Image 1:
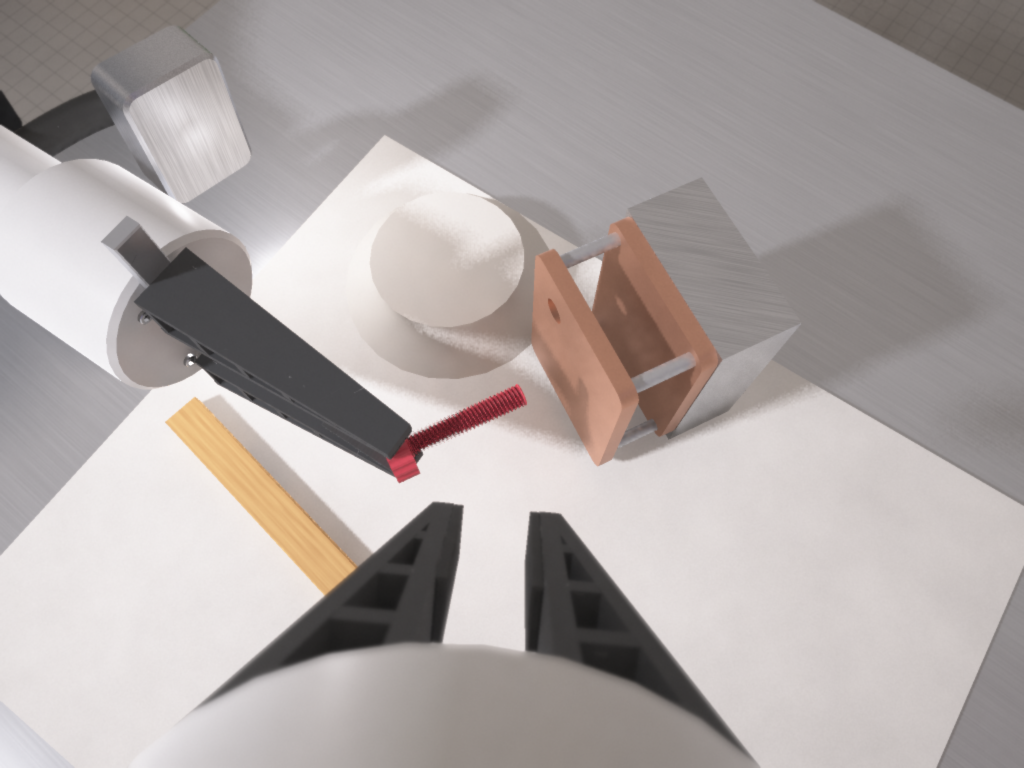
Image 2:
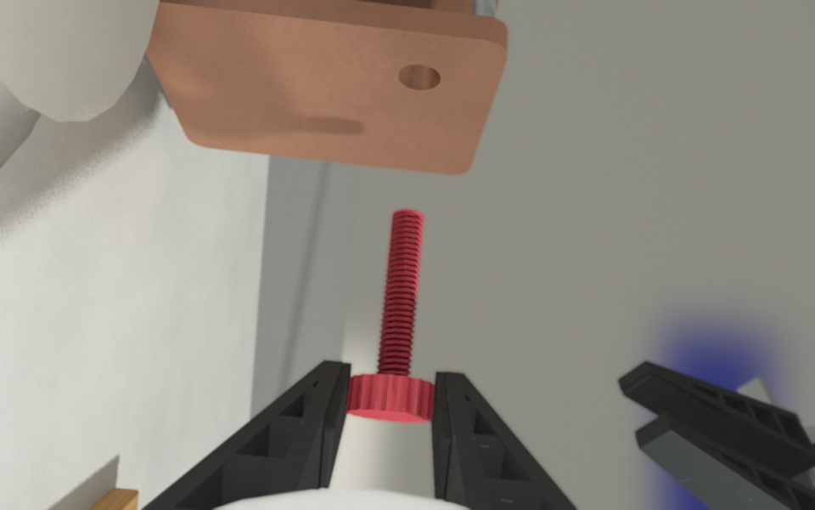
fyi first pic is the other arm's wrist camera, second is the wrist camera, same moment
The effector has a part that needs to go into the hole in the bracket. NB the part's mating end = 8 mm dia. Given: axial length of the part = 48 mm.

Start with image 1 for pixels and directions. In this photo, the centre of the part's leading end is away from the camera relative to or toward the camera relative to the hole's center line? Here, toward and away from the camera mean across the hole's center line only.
Toward

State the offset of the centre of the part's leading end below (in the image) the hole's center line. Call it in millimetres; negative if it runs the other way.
21.1
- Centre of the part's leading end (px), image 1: (522, 394)
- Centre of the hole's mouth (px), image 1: (554, 311)
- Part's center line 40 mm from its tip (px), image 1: (409, 445)
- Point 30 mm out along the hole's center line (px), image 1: (474, 345)
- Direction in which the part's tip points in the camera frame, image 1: [0.90, -0.41, 0.15]
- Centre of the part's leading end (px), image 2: (408, 215)
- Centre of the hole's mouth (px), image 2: (419, 77)
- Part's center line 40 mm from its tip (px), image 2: (392, 380)
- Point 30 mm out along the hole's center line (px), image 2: (407, 200)
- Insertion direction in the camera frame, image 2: [0.09, -0.93, 0.35]
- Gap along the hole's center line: 23.4 mm
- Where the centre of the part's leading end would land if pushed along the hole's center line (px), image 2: (416, 131)
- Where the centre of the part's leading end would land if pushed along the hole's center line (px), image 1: (585, 365)
